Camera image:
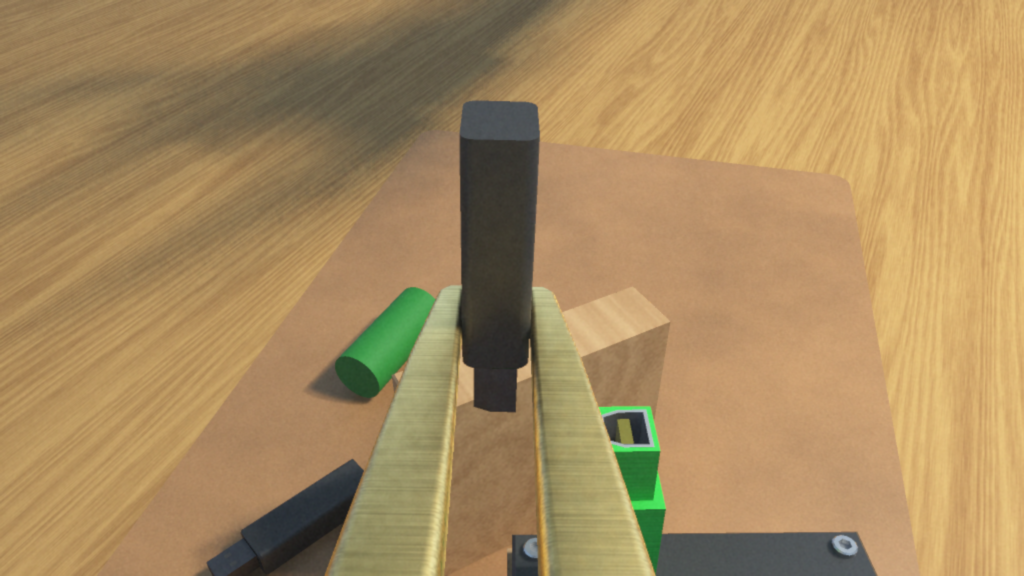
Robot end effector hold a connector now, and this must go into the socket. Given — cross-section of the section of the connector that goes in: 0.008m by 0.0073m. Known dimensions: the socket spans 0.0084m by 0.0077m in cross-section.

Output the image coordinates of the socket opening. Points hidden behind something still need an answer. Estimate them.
[625, 428]
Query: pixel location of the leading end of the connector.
[494, 396]
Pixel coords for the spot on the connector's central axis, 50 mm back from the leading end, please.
[499, 131]
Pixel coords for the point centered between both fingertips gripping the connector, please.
[496, 294]
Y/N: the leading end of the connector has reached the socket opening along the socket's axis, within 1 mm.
no
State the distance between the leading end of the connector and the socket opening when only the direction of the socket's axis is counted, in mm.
9.0 mm
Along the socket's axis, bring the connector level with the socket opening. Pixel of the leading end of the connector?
[495, 433]
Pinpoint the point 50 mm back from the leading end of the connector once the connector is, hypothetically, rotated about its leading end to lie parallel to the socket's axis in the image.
[487, 127]
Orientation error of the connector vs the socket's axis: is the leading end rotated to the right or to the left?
left
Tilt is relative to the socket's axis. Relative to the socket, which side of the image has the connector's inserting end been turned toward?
Left
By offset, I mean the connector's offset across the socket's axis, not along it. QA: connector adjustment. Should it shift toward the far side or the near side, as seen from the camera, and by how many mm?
Far side, 3.3 mm
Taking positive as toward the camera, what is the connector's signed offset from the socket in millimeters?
+3.3 mm
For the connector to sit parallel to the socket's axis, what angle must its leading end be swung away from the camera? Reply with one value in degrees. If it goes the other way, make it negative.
-1
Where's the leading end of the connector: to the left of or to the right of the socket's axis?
left
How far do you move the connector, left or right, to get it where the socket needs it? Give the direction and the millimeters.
23.6 mm right
